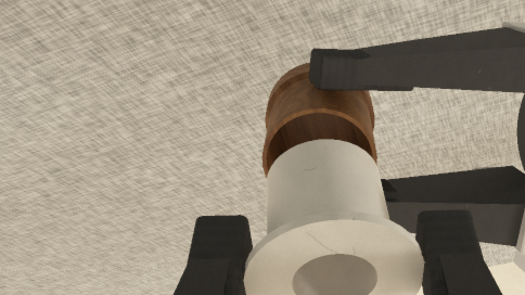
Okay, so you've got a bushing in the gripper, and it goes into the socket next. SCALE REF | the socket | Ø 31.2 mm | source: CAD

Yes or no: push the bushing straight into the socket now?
No. Tilt the bushing's back end 5 degrees to the left and 13 degrees nearer to the camera, pivoting on its leading end. Shift the bushing 12.7 mm further from the camera. Then slide it straight in.

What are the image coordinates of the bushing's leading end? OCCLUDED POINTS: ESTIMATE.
[322, 182]

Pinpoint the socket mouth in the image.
[319, 161]

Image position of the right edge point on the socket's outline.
[372, 161]

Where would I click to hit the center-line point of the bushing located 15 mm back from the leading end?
[328, 232]

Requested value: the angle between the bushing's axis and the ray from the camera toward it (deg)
45

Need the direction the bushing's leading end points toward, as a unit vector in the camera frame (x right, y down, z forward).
[-0.07, -0.60, 0.79]

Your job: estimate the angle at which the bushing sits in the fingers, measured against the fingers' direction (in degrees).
4

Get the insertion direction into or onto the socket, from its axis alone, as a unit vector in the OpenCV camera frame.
[0.02, -0.41, 0.91]

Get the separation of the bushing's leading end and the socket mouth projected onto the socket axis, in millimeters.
33.0

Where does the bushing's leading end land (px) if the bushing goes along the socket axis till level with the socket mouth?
[322, 122]
